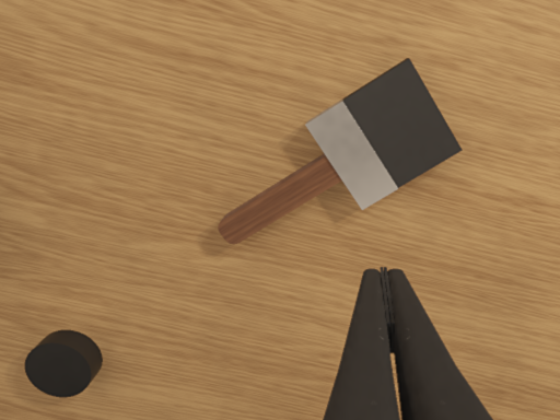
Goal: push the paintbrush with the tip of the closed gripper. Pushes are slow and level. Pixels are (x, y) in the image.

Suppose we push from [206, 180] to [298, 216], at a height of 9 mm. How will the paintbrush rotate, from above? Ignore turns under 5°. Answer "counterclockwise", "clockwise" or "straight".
counterclockwise

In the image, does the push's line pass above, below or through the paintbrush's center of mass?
Below it

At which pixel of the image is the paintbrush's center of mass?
[349, 156]

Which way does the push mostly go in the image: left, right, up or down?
right
